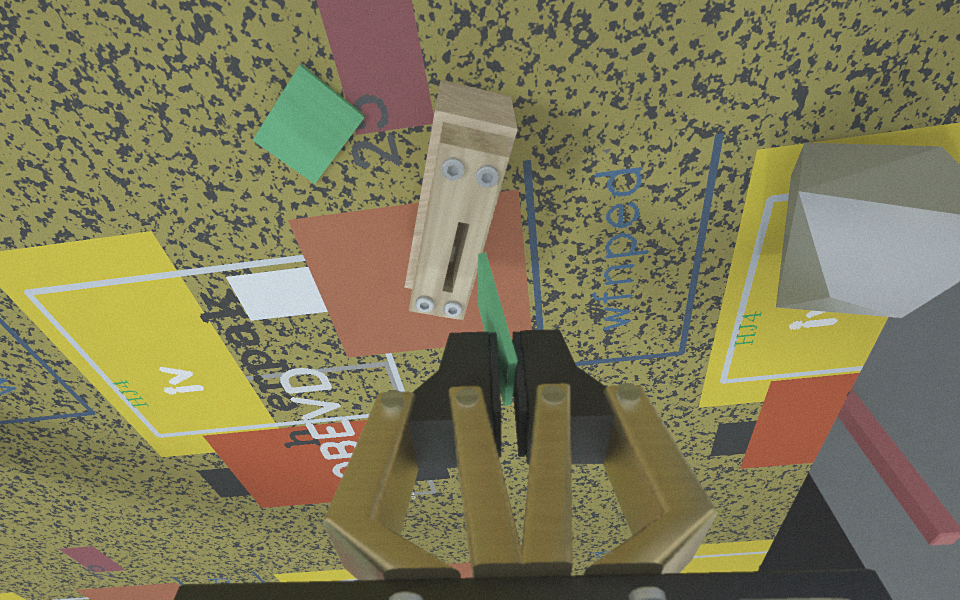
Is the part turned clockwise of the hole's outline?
No.

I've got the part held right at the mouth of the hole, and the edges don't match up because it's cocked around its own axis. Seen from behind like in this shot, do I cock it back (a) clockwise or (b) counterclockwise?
a

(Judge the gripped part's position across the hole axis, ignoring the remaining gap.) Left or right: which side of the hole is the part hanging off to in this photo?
right

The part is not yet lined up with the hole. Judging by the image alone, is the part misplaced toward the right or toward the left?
Toward the right

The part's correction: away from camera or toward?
Away from the camera.

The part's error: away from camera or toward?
Toward the camera.

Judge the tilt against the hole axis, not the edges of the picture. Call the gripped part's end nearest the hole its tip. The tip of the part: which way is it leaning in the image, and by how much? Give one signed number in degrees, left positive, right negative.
12°

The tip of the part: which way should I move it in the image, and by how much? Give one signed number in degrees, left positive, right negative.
-12°

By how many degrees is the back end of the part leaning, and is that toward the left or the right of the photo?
12°, toward the right.

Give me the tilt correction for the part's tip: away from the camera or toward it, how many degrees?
Away from the camera, 16°
